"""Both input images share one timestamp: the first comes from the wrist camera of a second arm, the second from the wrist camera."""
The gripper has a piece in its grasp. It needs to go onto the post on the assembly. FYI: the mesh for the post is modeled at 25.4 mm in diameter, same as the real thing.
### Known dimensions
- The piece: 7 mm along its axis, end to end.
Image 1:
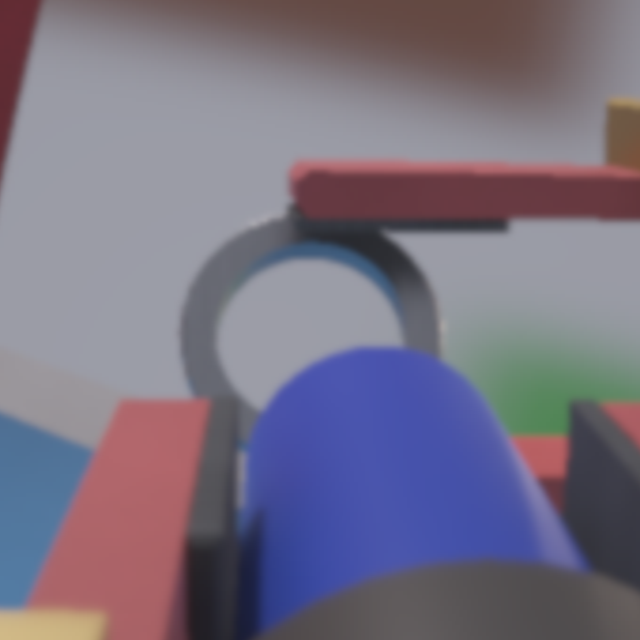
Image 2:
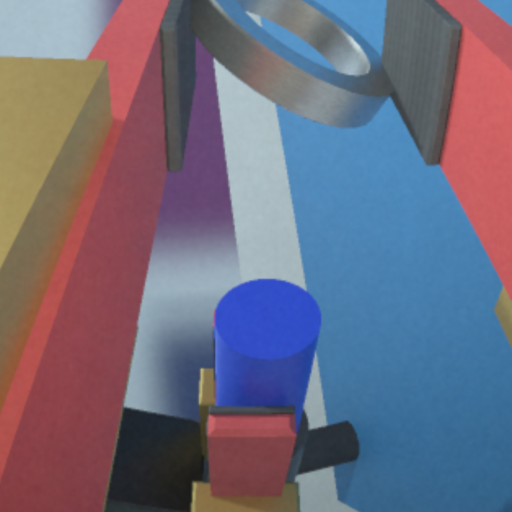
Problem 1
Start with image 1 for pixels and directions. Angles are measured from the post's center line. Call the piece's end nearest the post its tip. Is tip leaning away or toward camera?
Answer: toward
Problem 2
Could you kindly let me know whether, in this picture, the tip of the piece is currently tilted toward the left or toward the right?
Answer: The tip is tilted toward the right.
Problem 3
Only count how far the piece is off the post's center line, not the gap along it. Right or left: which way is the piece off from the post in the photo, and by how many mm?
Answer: Left, 4.2 mm
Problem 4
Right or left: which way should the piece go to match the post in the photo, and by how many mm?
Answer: Right, 4.2 mm
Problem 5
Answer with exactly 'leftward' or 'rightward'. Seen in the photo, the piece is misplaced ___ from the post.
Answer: leftward
